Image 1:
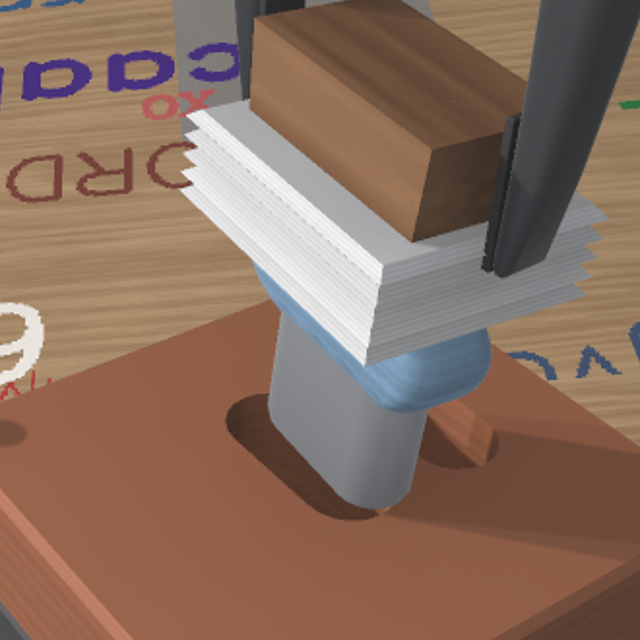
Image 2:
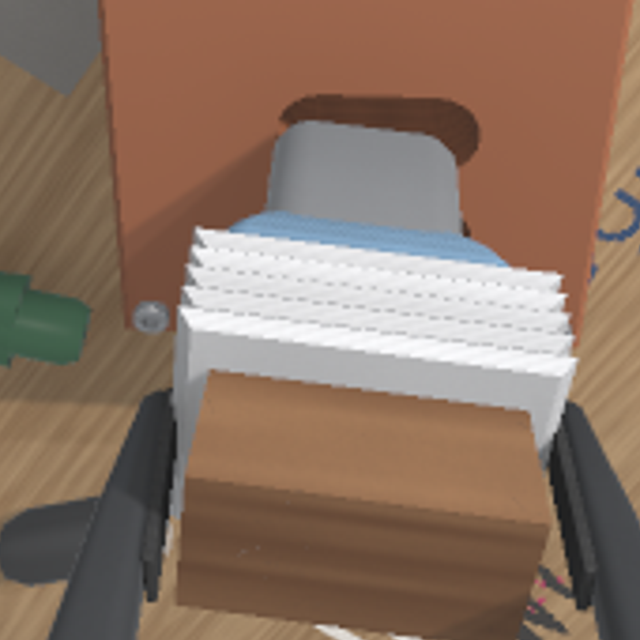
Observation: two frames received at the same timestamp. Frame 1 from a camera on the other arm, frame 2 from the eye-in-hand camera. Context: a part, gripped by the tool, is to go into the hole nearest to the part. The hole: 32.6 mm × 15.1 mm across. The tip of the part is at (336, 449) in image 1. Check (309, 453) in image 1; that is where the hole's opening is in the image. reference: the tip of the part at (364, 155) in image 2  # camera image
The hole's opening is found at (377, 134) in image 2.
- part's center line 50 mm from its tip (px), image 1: (388, 168)
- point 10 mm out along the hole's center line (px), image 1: (315, 403)
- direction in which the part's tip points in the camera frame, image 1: [-0.06, 0.80, 0.59]
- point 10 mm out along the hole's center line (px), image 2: (379, 177)
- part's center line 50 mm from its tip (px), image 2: (357, 436)
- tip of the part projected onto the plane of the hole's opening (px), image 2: (364, 152)
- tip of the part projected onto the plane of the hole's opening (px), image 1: (335, 452)

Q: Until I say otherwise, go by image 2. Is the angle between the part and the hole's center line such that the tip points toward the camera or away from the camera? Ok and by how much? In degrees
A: toward, 1°

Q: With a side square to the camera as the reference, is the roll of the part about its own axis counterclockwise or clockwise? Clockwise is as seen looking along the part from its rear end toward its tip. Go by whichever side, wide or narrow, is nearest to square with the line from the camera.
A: clockwise

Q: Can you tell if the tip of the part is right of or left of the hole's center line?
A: left

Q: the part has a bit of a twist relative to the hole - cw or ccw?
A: cw

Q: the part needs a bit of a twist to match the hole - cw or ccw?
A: ccw

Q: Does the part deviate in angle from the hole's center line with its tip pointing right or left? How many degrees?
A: right, 2°

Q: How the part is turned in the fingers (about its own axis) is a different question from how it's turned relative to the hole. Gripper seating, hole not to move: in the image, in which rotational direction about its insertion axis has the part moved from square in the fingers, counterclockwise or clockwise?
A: Clockwise

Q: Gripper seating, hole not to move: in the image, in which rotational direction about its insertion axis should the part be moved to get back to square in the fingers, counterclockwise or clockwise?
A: Counterclockwise

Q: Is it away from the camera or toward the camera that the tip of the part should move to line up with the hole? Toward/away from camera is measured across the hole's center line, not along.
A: toward

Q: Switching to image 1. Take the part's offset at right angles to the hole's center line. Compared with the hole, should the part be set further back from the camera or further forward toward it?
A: Further forward

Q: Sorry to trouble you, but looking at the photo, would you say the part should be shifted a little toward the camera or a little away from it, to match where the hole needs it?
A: toward
